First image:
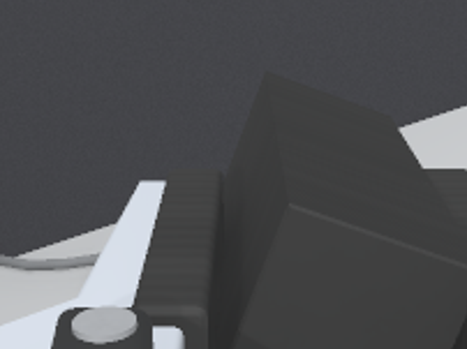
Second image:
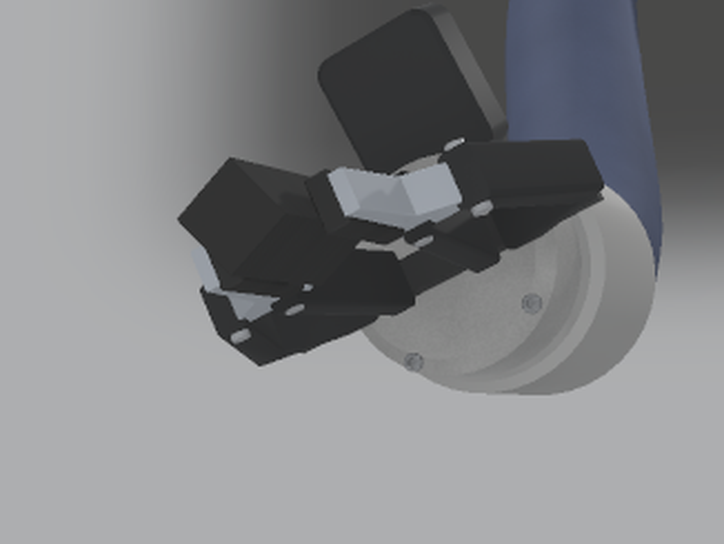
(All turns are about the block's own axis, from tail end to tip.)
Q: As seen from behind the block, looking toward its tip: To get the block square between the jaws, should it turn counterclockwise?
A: yes
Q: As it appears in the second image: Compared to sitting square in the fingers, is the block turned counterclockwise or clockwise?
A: counterclockwise
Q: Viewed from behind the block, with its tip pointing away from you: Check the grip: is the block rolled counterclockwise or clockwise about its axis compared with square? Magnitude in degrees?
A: 20.6 degrees clockwise
